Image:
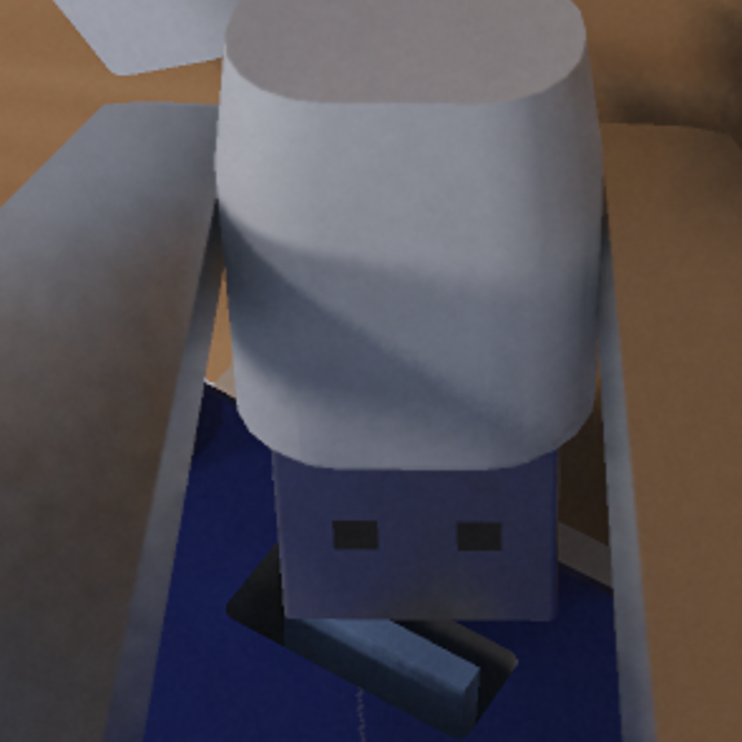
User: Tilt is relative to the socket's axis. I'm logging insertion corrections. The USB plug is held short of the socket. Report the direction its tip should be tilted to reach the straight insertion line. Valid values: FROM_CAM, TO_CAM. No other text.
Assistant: FROM_CAM
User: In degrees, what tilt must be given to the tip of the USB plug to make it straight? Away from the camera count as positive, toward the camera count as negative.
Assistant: +5°
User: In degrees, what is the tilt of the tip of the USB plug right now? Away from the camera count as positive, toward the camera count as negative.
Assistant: -5°
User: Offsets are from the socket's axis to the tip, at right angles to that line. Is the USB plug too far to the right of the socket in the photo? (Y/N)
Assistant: Y
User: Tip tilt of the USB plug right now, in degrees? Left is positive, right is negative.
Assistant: -3°
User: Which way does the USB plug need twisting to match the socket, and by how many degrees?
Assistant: Clockwise, 29°
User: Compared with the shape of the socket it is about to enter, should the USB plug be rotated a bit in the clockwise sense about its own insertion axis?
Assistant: Yes
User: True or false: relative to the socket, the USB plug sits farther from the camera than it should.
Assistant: True
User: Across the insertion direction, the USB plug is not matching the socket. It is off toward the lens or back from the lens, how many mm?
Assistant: Back from the lens, 1.6 mm.
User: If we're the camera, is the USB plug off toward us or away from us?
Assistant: away from us
